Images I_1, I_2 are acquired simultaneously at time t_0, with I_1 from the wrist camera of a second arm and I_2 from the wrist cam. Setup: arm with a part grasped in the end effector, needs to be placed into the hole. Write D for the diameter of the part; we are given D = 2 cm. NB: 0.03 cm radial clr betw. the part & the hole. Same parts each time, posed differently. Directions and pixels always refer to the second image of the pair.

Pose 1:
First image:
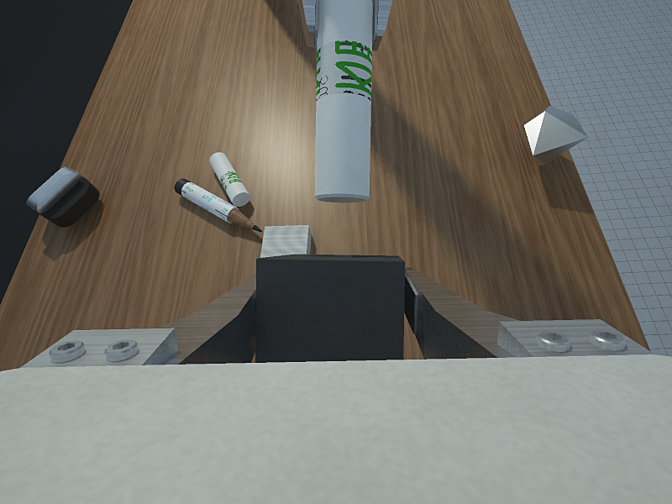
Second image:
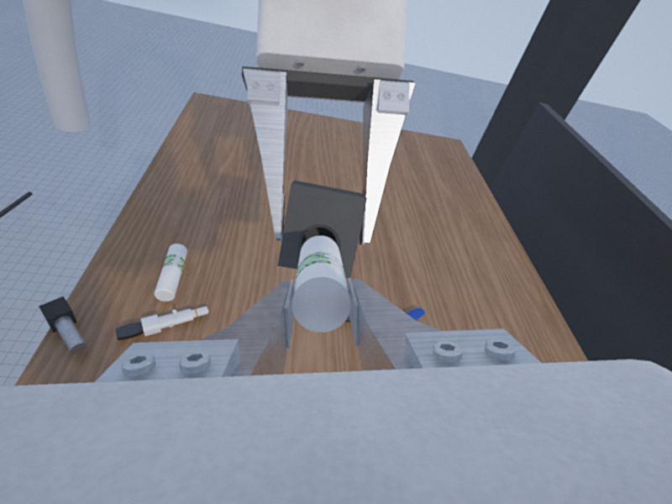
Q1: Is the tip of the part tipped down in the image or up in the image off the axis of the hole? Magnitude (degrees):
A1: 0°
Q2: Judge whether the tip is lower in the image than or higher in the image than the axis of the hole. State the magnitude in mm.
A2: 0.1 mm lower

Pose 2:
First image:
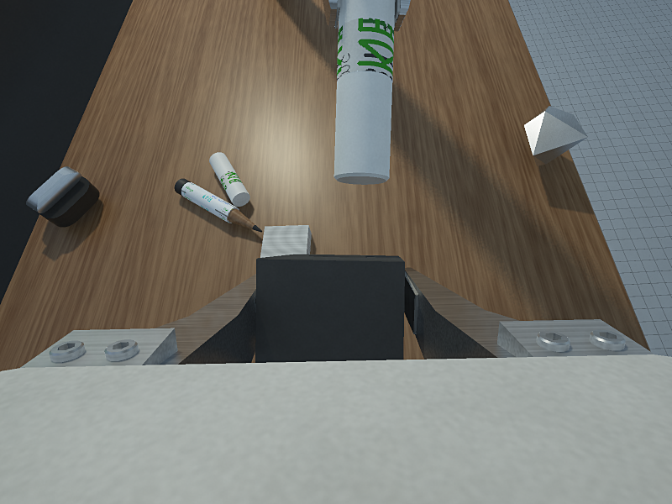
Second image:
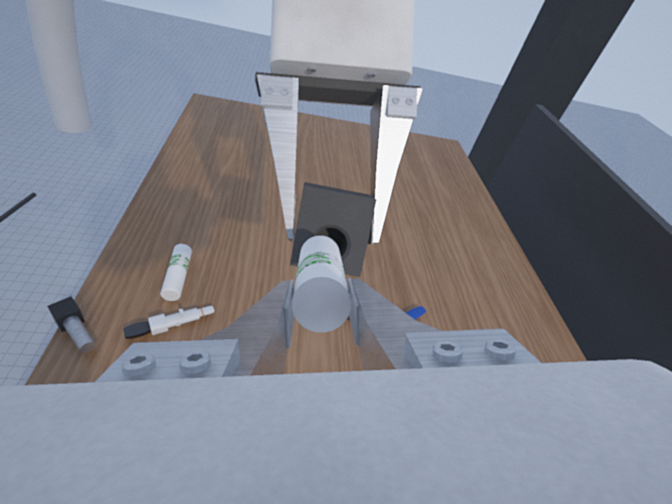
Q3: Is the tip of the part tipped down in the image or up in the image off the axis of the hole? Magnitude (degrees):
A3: 0°
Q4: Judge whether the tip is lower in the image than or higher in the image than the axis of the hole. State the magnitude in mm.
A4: 1.5 mm higher
